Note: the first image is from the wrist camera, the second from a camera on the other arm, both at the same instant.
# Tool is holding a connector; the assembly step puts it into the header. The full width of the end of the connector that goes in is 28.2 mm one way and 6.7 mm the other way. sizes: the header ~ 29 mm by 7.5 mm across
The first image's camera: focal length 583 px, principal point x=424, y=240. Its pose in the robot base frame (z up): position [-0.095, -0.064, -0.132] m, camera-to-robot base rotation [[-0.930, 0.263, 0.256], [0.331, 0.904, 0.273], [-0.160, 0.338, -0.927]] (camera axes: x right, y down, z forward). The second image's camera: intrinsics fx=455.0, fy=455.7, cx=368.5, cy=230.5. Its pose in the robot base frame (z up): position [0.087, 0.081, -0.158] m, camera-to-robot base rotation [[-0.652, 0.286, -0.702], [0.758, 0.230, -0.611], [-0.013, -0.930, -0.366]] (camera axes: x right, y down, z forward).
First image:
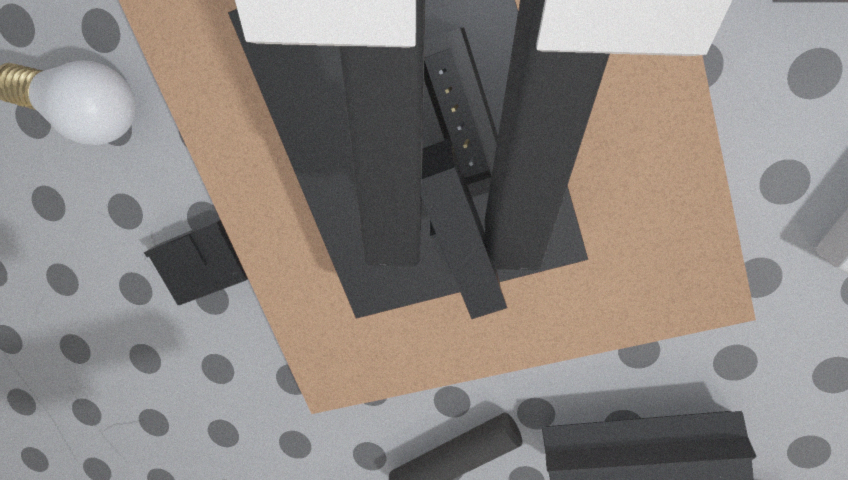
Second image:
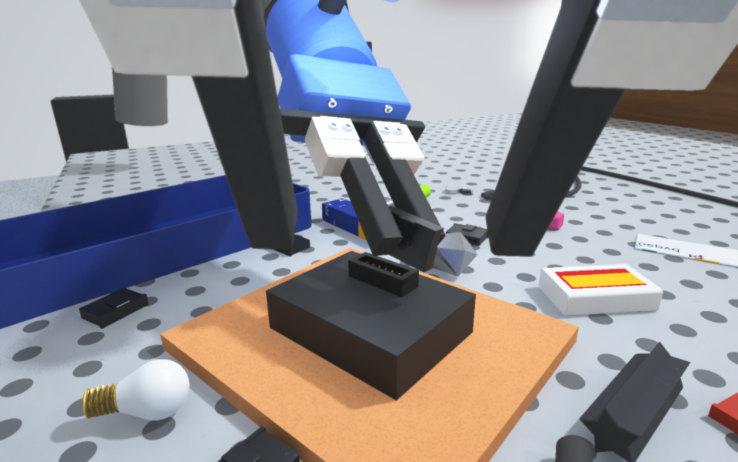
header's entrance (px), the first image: x=455, y=120
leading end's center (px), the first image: x=457, y=204
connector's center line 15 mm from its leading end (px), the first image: x=461, y=234
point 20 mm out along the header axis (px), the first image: x=443, y=136
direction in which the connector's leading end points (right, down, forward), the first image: [0.00, -0.43, 0.90]
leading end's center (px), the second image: x=403, y=259
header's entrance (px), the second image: x=382, y=264
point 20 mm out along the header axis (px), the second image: x=382, y=228
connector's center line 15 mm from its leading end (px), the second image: x=410, y=230
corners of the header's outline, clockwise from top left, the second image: x=356, y=259, x=366, y=255, x=410, y=270, x=401, y=275
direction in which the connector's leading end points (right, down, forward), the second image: [-0.17, 0.91, 0.37]
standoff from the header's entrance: 9.4 mm
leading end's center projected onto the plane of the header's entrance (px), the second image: x=403, y=276
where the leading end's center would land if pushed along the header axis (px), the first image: x=462, y=192
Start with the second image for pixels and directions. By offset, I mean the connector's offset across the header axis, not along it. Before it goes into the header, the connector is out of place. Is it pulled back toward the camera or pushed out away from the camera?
Pulled back
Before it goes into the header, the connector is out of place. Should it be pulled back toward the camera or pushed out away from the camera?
Pushed out
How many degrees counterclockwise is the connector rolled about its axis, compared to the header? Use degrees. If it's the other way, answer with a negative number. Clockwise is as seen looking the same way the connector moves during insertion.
+1
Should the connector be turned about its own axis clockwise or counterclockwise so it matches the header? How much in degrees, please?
1° clockwise
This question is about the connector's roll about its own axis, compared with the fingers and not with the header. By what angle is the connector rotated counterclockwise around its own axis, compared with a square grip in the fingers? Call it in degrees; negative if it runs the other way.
+22
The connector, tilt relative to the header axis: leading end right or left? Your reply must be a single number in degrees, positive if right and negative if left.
-11
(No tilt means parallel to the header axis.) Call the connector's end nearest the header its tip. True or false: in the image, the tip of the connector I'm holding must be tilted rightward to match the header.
True
